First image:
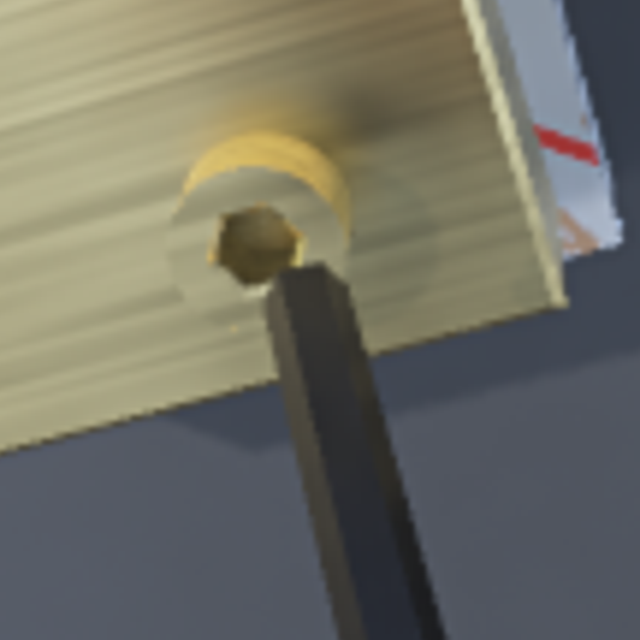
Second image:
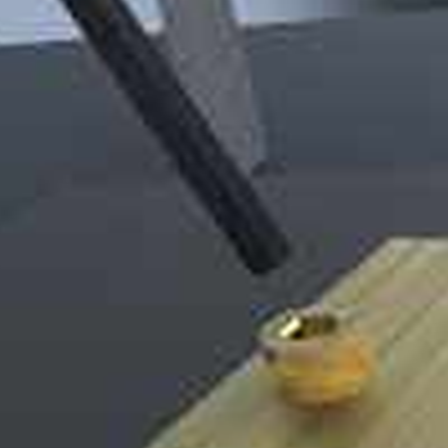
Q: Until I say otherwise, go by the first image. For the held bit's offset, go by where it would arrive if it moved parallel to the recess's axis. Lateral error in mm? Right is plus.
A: 3.8 mm
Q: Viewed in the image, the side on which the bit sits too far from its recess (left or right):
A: Right
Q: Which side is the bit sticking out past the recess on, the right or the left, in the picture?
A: right
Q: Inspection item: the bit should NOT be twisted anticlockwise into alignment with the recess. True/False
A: False
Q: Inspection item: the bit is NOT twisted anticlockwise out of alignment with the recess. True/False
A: True
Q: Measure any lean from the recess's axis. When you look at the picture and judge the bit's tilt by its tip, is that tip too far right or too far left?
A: The tip is too far left.
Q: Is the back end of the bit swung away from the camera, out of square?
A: Yes
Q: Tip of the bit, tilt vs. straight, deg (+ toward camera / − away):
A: 13°
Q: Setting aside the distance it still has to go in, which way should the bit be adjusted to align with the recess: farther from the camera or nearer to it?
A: Farther
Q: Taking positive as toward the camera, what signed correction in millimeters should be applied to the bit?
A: -2.3 mm
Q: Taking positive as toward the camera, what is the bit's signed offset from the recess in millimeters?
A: +2.3 mm
